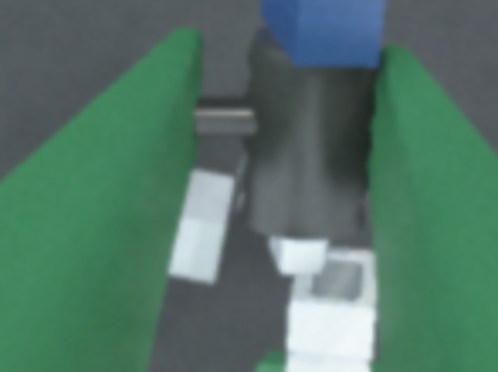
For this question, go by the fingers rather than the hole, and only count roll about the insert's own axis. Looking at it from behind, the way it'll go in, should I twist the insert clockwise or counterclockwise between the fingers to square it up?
clockwise

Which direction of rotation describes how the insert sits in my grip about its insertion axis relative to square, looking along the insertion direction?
Counterclockwise

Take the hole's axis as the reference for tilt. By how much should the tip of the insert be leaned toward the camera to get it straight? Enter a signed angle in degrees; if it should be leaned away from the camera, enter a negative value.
-7°

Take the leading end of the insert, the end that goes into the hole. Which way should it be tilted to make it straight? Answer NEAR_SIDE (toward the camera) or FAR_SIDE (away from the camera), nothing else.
FAR_SIDE

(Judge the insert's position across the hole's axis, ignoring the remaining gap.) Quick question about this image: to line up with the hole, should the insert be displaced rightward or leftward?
It should be displaced rightward.

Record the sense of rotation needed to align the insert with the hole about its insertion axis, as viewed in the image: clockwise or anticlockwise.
clockwise

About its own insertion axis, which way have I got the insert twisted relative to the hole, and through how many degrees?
Counterclockwise, through 17 degrees.
